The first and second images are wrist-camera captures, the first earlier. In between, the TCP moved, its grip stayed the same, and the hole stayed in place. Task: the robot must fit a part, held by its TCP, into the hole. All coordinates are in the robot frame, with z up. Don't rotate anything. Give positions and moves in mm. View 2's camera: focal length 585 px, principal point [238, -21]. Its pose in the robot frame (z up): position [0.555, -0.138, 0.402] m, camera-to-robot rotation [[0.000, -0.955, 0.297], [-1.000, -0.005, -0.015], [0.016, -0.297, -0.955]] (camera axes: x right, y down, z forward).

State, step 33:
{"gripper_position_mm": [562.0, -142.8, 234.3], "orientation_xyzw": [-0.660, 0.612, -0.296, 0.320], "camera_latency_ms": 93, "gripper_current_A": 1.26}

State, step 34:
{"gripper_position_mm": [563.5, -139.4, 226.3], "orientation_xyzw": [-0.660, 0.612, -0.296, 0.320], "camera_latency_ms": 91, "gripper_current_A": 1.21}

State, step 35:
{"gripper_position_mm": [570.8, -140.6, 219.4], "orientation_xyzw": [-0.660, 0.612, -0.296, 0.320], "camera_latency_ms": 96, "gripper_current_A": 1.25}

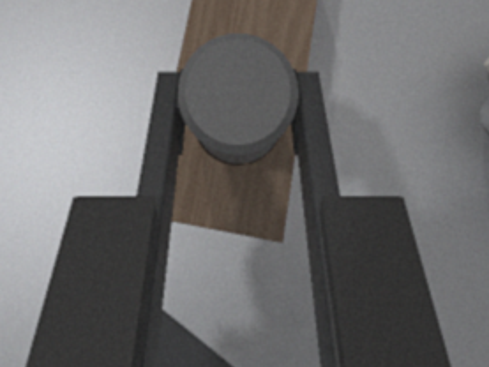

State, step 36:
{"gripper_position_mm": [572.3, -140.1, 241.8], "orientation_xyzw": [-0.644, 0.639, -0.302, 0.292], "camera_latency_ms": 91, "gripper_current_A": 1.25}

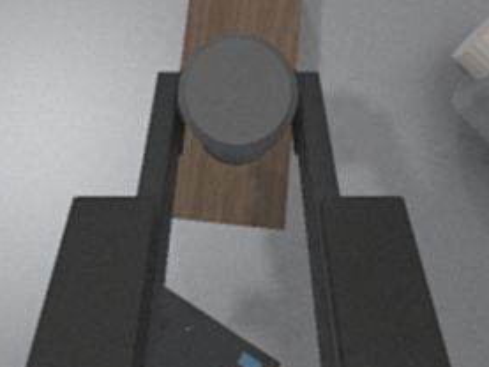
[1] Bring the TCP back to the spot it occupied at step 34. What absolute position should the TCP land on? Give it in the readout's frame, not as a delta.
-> [563.5, -139.4, 226.3]

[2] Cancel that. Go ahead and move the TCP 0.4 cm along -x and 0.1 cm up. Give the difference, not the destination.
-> [-4.0, 0.0, 1.0]

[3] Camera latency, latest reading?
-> 91 ms
